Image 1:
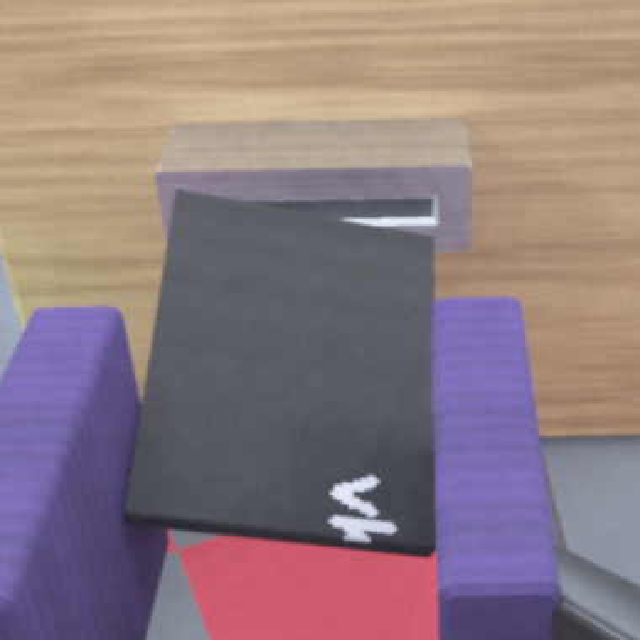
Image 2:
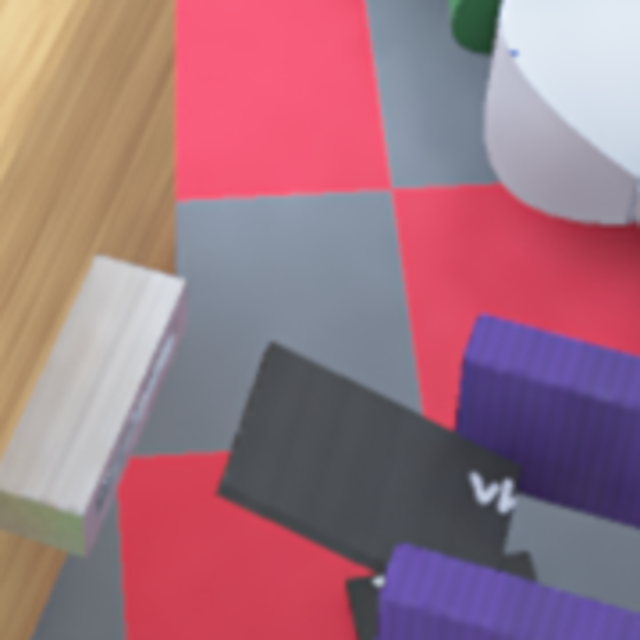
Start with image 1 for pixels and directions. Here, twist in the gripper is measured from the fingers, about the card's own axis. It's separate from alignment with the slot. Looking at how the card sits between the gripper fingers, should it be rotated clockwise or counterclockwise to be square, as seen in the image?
Counterclockwise

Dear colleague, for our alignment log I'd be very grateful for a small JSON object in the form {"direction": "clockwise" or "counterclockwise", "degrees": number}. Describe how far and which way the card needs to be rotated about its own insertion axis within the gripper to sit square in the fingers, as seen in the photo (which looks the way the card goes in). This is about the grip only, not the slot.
{"direction": "counterclockwise", "degrees": 18}

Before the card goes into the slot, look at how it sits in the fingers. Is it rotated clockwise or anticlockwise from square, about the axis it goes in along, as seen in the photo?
It's rotated clockwise from square.

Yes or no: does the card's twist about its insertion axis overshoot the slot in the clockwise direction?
Yes

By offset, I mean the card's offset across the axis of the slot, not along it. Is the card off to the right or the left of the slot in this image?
The left

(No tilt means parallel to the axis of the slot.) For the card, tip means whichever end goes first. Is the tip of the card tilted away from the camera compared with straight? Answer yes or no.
no

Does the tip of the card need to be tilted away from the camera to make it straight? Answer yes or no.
yes

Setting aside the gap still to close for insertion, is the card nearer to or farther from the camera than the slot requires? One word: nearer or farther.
nearer

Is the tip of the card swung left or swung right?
It's swung left.

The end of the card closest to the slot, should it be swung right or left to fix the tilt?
It should be swung right.
